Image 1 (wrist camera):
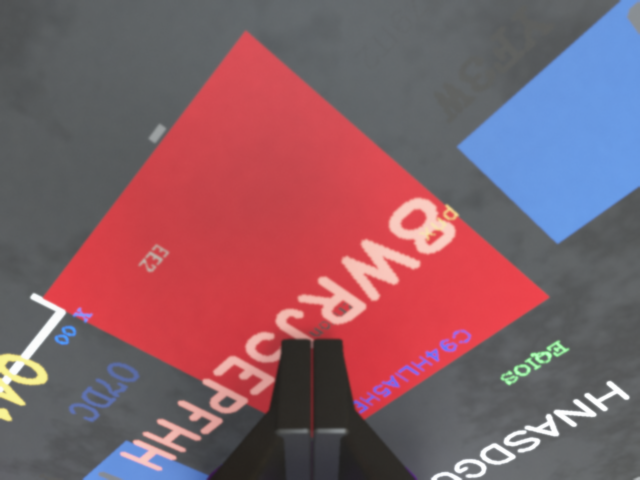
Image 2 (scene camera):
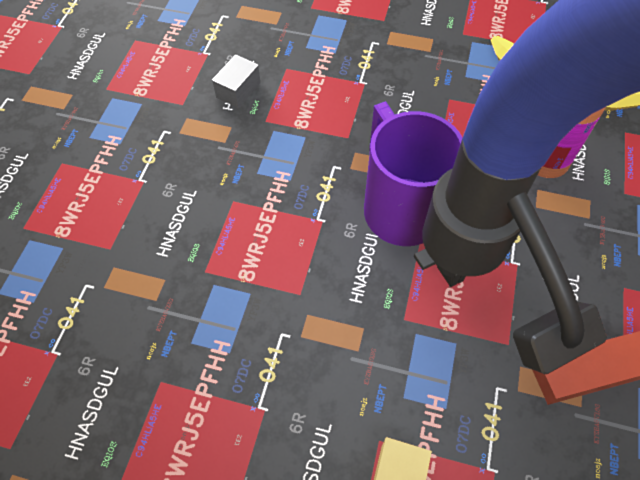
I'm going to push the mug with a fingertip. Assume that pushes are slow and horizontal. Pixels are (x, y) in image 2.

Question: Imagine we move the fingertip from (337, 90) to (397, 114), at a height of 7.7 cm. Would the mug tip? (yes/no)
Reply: no
